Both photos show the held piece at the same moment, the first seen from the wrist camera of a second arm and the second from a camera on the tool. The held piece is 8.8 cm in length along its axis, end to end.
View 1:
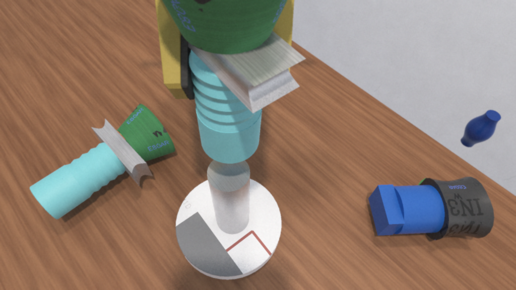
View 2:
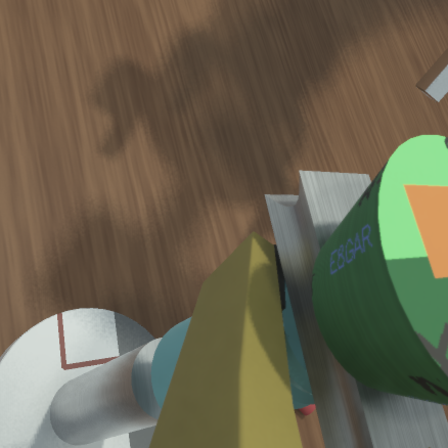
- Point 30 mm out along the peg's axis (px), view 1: (225, 139)
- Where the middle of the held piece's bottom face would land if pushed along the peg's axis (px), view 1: (232, 164)
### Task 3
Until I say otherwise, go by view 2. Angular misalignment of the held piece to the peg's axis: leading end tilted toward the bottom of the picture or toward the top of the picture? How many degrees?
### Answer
1 deg down
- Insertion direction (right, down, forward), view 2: [-0.60, 0.44, 0.67]
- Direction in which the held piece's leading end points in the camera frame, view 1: [-0.05, 0.55, 0.83]
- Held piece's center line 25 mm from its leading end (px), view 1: (229, 104)
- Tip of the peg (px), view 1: (228, 172)
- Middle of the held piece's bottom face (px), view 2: (200, 374)
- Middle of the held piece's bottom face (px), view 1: (230, 139)
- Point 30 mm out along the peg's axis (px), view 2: (224, 356)
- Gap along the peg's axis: 0.0240 m
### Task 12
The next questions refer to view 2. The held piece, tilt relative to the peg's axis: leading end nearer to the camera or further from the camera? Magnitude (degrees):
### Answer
1 deg further
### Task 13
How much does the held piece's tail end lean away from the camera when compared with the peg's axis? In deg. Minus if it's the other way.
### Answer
-1
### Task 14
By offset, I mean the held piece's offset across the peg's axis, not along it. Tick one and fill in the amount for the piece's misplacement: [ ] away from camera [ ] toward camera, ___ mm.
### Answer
Toward camera, 4.4 mm
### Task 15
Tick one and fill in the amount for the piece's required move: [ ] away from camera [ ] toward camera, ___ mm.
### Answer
Away from camera, 4.4 mm
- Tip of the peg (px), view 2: (168, 377)
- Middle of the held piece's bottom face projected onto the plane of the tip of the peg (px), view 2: (156, 389)
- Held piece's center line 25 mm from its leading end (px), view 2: (255, 352)
